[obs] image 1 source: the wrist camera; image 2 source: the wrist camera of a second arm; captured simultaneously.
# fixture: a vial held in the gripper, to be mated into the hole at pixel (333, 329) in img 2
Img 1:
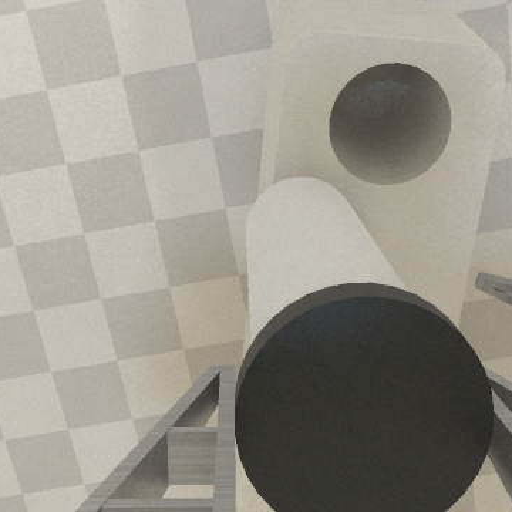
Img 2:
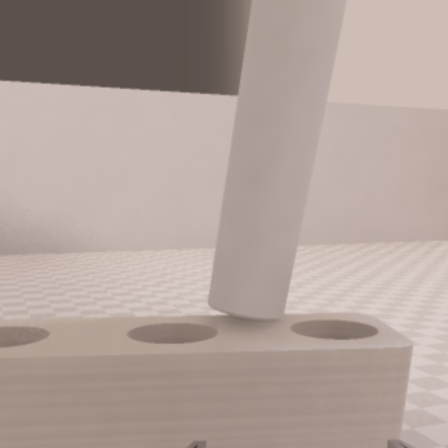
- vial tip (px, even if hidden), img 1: (300, 231)
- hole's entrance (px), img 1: (390, 125)
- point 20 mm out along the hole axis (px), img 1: (402, 150)
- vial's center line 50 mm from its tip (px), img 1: (315, 276)
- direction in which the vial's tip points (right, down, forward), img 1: [-0.01, -0.32, 0.95]
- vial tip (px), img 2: (245, 312)
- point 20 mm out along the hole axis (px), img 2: (338, 261)
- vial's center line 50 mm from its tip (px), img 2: (274, 143)
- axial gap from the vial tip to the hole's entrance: 2 mm
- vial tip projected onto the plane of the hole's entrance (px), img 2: (245, 319)
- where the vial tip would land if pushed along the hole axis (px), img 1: (300, 228)

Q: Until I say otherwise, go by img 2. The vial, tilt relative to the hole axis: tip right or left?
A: left

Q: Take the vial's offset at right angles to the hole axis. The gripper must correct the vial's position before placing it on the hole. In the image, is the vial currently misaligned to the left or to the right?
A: To the left

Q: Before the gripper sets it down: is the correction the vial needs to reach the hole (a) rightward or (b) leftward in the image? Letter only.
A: a

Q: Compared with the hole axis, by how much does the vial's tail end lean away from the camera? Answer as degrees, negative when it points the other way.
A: 3

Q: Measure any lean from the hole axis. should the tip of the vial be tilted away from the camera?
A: yes

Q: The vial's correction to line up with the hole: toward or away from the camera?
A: Toward

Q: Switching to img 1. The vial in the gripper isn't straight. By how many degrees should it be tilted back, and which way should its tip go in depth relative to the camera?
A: 10°, tip toward the camera

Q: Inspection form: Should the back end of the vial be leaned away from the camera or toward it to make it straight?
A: The back end should be leaned 10° away from the camera.
